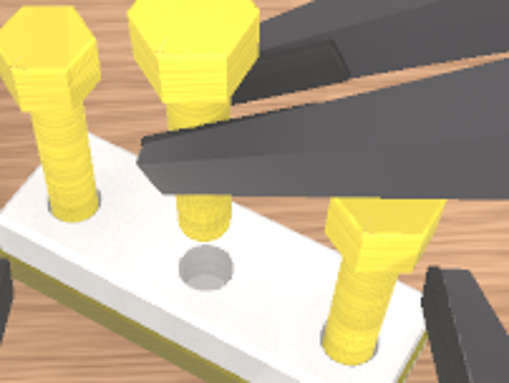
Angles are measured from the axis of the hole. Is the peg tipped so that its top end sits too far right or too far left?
left
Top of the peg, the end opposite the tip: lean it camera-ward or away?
Away
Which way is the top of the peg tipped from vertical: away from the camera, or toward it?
toward
